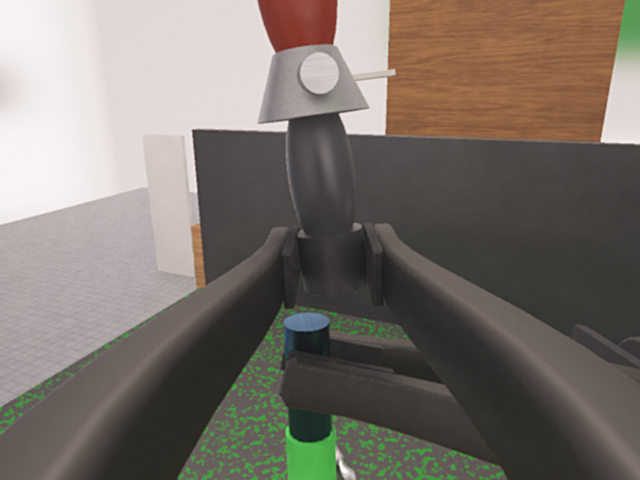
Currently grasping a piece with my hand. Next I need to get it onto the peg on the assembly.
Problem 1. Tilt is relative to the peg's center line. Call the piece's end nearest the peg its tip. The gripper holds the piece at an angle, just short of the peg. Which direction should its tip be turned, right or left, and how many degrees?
Left, 6 degrees
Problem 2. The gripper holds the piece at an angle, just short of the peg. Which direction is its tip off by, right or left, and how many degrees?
Right, 6 degrees
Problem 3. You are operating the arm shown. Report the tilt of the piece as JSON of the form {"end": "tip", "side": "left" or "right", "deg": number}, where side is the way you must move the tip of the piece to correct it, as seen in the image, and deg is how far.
{"end": "tip", "side": "left", "deg": 6}
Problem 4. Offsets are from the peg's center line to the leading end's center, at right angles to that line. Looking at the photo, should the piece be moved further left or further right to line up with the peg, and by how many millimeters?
Further left, 8.2 mm
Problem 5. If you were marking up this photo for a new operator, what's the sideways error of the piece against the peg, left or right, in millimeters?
Right, 8.2 mm
